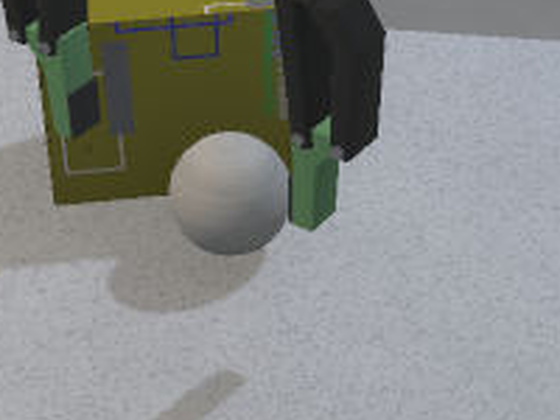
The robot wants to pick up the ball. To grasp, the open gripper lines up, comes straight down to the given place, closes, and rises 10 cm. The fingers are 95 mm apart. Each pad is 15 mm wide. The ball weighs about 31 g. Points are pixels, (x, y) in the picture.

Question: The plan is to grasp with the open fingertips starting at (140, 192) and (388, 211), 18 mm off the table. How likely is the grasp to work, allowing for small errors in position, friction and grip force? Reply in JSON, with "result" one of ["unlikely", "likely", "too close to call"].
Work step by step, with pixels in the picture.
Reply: Way in: clear.
The fingers overlap it by 28 mm from their tips.
Width at the pads: 46 mm
Once gripped, the pads press on it head-on.
Weight: about 31 g
Center of mass: (230, 194), 3 mm horizontally from the middle of where it's gripped
The pads can hold that.
Answer: {"result": "likely"}
